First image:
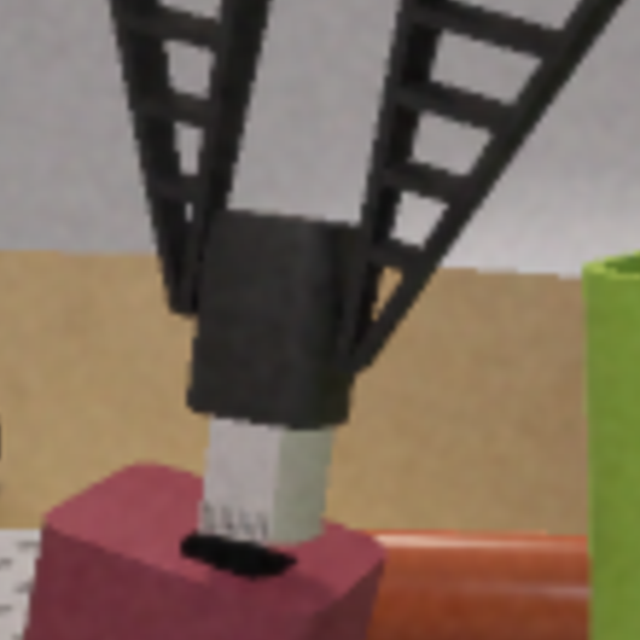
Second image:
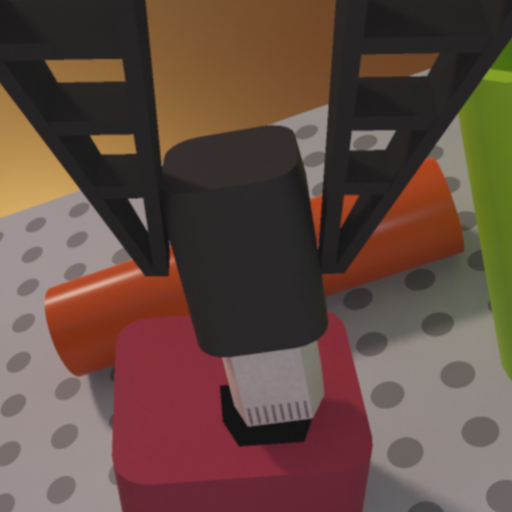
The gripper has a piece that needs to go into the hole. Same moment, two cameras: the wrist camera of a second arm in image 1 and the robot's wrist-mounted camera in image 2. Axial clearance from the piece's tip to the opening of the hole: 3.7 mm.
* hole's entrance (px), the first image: [234, 554]
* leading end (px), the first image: [253, 533]
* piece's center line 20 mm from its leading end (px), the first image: [271, 385]
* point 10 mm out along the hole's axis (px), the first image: [250, 486]
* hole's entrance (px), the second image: [267, 412]
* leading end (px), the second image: [279, 395]
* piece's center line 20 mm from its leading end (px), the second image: [257, 295]
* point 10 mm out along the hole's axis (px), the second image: [268, 370]
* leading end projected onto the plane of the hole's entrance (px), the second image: [278, 410]
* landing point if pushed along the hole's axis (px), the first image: [247, 558]
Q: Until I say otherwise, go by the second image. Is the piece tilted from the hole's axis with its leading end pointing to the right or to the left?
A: right
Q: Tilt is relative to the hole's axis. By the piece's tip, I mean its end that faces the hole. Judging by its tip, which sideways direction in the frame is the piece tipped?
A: Right
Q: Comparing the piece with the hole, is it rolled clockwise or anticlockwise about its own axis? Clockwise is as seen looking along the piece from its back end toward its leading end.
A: clockwise
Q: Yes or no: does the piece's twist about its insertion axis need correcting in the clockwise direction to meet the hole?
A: No
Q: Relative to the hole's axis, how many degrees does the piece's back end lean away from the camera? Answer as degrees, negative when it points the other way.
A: 7
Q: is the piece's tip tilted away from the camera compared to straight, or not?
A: no
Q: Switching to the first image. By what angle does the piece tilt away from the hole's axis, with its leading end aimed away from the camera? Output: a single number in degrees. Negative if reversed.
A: -11
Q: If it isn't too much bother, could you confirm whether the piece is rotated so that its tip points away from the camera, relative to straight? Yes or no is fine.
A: No
